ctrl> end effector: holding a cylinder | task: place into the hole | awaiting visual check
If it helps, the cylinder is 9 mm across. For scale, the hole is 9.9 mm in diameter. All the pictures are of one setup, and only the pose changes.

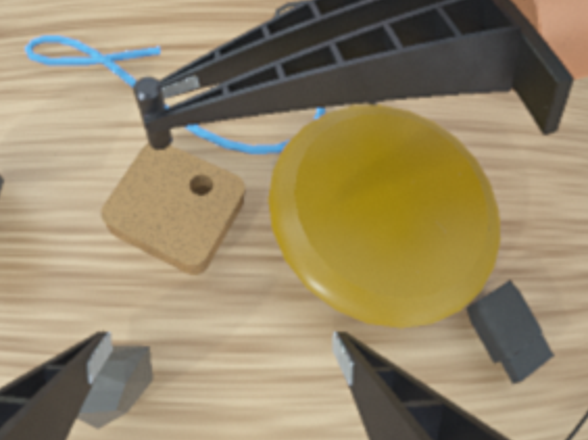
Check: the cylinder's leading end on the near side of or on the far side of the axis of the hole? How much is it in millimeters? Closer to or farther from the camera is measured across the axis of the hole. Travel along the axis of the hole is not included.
7 mm to the far side
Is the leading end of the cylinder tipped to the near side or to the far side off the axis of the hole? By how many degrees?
2° to the far side
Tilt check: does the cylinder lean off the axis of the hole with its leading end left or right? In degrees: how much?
1° right
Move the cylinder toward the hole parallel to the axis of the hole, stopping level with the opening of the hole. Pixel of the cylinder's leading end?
(168, 175)
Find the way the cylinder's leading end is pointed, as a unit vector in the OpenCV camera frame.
[0.00, 0.33, 0.94]

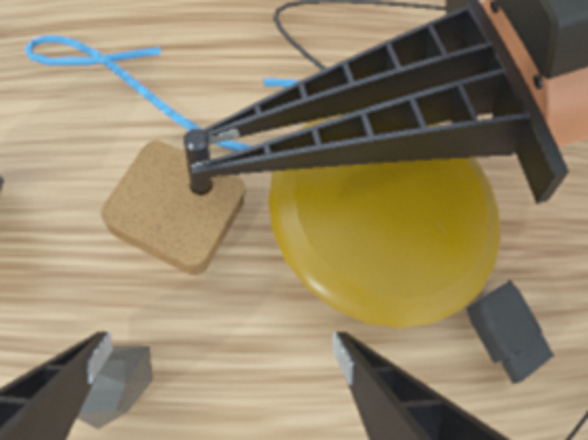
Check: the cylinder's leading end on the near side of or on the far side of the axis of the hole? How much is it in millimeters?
0 mm
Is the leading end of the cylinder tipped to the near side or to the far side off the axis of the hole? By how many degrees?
0°
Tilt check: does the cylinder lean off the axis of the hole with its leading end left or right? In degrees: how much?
0°
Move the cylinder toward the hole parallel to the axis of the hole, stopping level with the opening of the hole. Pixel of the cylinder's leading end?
(201, 184)
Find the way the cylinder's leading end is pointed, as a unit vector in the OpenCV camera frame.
[-0.01, 0.37, 0.93]

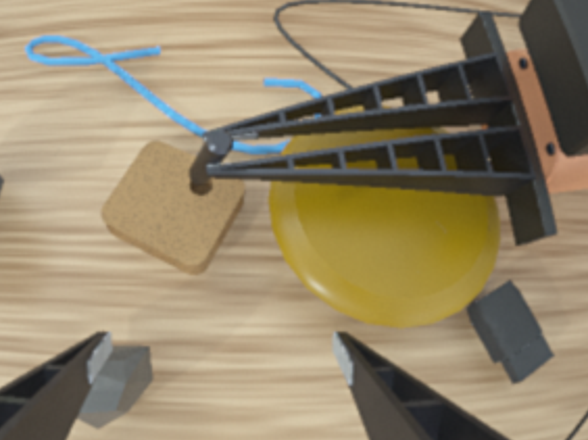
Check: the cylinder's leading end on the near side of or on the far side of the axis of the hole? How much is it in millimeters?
1 mm to the near side
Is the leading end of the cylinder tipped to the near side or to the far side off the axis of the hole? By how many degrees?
11° to the far side
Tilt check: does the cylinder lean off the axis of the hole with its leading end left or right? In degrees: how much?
14° left
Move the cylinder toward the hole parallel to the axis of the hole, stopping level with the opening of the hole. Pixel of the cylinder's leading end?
(200, 187)
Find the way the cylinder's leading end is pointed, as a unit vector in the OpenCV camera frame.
[-0.27, 0.20, 0.94]

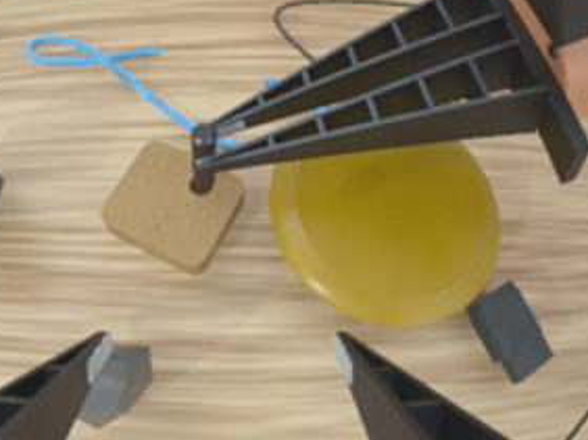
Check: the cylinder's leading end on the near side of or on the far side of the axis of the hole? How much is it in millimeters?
1 mm to the near side
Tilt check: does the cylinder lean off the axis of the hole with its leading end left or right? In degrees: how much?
3° left
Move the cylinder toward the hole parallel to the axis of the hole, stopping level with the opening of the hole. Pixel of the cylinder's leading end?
(204, 186)
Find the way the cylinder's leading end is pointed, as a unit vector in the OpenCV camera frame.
[-0.05, 0.37, 0.93]

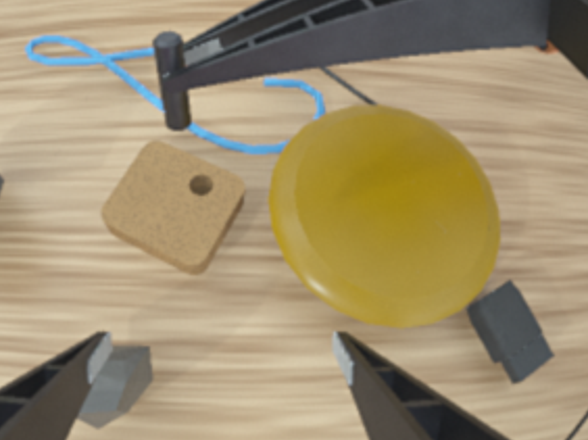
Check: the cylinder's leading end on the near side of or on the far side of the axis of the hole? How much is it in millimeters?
1 mm to the far side
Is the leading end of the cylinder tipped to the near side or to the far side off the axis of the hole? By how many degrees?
16° to the near side
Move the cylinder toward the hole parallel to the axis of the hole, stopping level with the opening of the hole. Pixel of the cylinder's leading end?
(188, 183)
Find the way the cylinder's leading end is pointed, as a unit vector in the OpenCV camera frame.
[0.03, 0.62, 0.79]

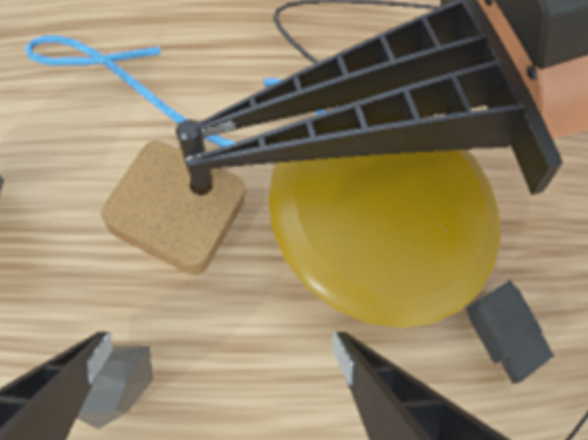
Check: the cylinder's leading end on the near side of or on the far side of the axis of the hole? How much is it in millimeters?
1 mm to the far side
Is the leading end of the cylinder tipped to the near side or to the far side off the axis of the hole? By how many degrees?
5° to the near side
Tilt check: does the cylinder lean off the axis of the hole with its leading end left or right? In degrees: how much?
5° right
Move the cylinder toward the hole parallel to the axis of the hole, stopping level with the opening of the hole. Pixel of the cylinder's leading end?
(202, 181)
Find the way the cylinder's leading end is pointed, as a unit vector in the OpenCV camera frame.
[0.09, 0.43, 0.90]

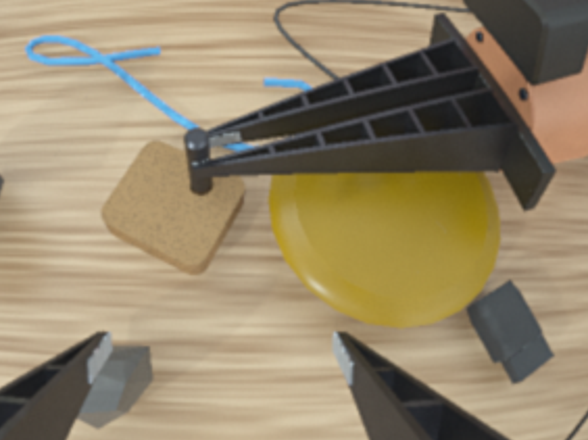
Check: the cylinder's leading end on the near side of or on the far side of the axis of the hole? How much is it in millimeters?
0 mm
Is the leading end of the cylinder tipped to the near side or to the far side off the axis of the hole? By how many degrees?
0°
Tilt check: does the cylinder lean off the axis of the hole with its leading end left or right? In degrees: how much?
0°
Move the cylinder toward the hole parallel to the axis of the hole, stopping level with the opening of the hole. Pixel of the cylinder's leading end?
(201, 185)
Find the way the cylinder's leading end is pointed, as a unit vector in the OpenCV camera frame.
[-0.01, 0.37, 0.93]

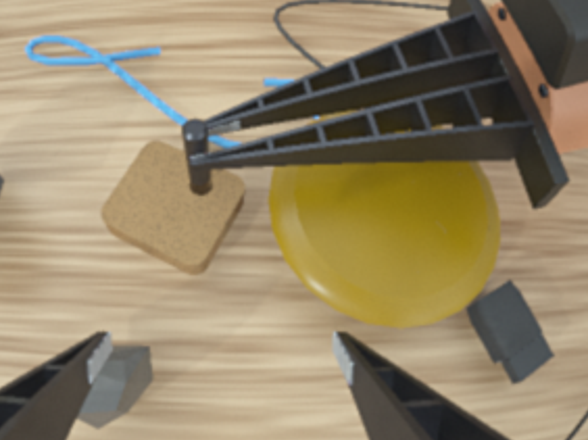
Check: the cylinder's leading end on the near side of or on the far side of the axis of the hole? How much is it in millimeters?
0 mm
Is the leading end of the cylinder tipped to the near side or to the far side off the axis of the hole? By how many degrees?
0°
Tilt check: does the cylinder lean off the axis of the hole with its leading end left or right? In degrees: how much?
0°
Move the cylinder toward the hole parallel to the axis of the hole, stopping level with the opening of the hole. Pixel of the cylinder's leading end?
(201, 184)
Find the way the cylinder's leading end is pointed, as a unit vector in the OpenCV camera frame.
[0.00, 0.37, 0.93]
